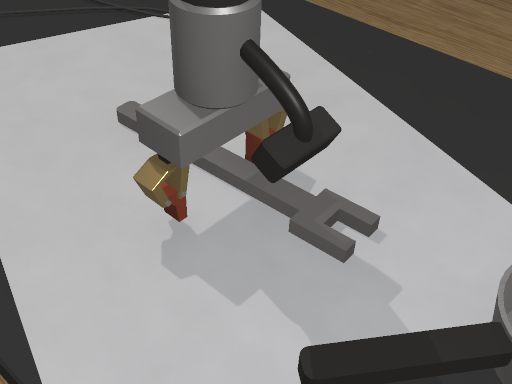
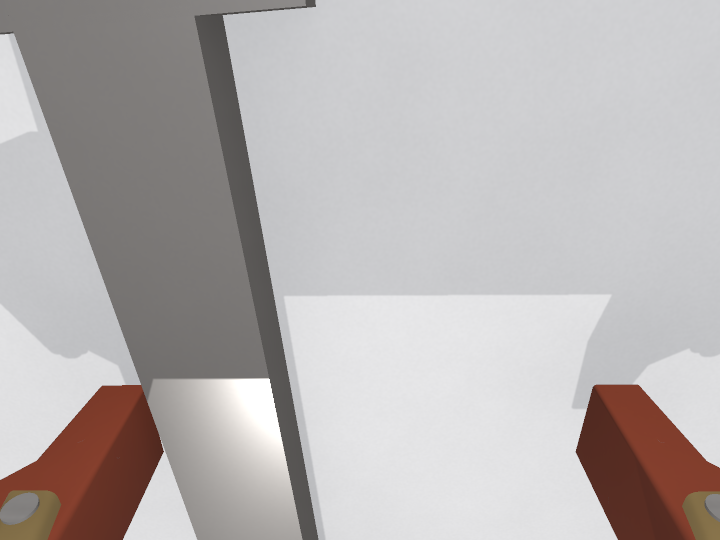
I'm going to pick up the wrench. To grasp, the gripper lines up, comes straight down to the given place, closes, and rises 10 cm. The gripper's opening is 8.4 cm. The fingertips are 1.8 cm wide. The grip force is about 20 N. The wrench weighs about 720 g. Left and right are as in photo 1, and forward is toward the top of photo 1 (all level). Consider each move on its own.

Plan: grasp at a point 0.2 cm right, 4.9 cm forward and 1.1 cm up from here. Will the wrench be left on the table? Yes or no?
Yes

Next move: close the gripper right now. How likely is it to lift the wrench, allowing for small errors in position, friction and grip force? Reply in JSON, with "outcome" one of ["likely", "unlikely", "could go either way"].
{"outcome": "likely"}

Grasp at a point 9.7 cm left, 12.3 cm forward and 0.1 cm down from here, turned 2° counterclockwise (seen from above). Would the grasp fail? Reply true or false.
true

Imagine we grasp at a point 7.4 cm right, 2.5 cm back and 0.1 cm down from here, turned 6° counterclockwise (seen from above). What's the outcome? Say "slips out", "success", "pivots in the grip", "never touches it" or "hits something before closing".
pivots in the grip

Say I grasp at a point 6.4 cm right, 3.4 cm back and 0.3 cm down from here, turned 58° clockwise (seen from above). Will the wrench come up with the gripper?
No.

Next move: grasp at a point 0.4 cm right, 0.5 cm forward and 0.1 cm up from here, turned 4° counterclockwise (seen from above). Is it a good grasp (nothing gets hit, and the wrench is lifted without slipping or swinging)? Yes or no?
Yes

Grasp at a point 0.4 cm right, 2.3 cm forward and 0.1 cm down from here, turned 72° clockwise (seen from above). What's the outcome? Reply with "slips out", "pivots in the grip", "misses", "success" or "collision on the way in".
collision on the way in
